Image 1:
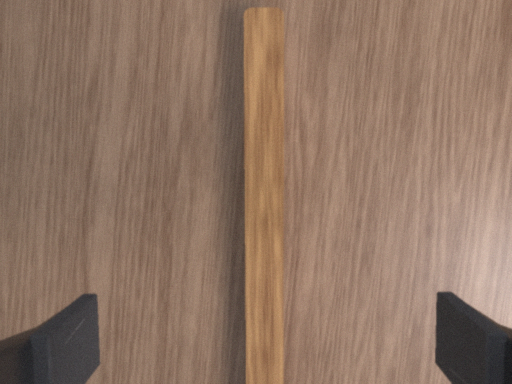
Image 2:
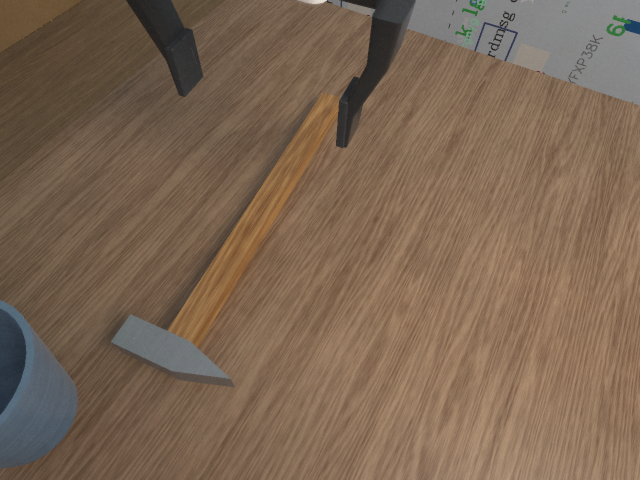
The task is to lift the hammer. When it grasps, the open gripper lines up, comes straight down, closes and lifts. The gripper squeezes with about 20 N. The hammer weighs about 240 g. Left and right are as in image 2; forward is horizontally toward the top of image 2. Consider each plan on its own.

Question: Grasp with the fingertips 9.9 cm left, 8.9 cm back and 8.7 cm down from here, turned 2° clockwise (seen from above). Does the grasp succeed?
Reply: No

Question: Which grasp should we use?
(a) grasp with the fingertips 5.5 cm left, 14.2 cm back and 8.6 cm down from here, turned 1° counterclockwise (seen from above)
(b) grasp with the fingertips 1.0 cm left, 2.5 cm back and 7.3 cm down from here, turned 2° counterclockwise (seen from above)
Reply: (a)

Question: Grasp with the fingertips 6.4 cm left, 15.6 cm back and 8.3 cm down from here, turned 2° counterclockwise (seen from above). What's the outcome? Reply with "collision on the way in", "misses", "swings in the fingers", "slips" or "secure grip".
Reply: collision on the way in
